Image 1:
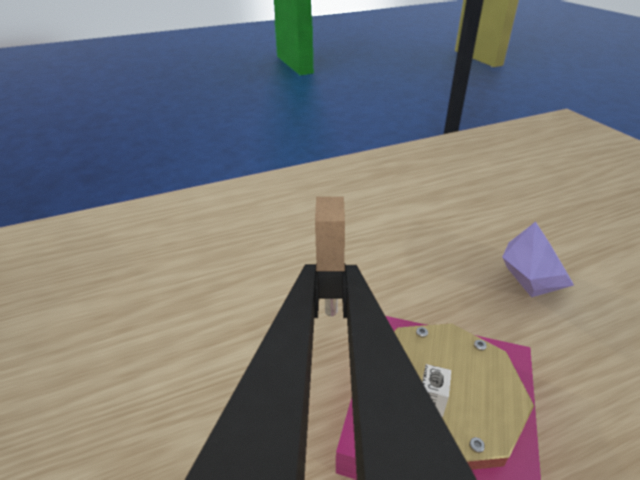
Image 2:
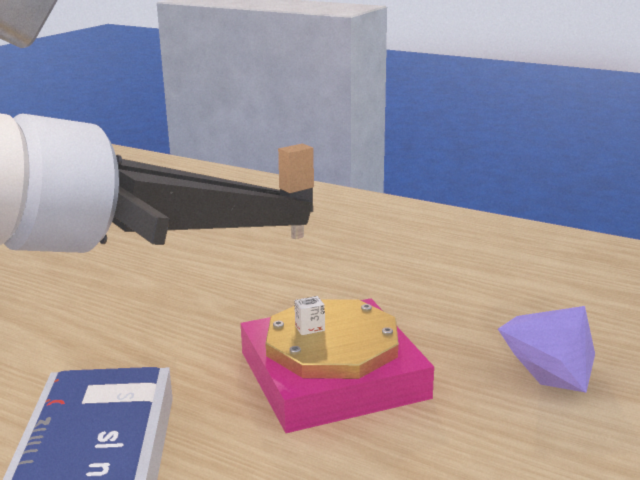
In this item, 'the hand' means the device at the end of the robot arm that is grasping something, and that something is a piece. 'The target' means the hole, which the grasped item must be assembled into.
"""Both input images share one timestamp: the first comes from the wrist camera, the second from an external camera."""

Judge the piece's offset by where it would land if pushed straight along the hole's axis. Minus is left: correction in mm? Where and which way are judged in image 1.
45 mm
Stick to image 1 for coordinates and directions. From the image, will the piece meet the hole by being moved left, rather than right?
No
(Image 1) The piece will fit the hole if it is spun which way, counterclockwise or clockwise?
clockwise
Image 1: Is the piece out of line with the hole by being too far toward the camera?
No
